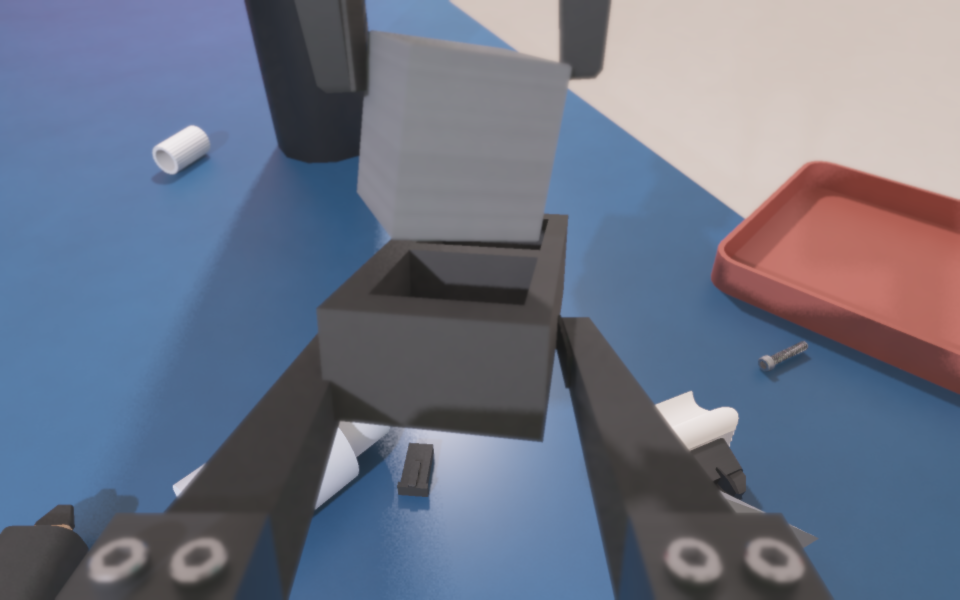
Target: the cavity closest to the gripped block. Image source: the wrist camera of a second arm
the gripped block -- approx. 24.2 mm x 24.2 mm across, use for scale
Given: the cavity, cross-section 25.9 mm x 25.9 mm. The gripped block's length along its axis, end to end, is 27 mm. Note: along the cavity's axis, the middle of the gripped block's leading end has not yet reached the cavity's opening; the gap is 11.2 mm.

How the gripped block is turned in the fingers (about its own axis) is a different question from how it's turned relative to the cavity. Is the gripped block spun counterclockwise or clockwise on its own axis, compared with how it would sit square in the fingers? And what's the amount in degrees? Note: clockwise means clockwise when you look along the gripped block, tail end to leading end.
32 deg counterclockwise

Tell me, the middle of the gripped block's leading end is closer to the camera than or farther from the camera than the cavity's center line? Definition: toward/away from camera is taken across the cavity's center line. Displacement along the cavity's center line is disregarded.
Closer

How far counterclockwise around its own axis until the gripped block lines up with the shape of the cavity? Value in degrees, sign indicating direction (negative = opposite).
-31

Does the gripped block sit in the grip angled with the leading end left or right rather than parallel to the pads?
Left

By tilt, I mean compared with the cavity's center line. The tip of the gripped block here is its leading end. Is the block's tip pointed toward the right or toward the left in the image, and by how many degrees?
Toward the left, 8°

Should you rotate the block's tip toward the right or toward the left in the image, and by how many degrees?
Toward the right, 8°

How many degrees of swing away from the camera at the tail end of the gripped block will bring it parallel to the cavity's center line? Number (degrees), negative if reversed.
2

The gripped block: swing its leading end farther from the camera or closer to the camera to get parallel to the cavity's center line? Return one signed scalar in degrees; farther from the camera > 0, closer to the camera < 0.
-2

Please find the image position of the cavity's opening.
(460, 274)

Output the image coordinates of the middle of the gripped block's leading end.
(443, 217)

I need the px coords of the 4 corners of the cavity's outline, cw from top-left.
(409, 249), (538, 257), (524, 305), (367, 294)

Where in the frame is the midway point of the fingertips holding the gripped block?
(459, 85)

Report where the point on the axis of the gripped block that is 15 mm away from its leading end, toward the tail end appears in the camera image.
(454, 126)

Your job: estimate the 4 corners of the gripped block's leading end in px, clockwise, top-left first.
(357, 193), (482, 199), (538, 242), (391, 240)

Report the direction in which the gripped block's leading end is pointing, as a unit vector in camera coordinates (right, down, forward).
[-0.14, 0.90, 0.40]

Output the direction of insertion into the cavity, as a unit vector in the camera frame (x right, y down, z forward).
[-0.01, 0.93, 0.37]

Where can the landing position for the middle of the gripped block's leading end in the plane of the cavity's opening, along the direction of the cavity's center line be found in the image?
(443, 279)
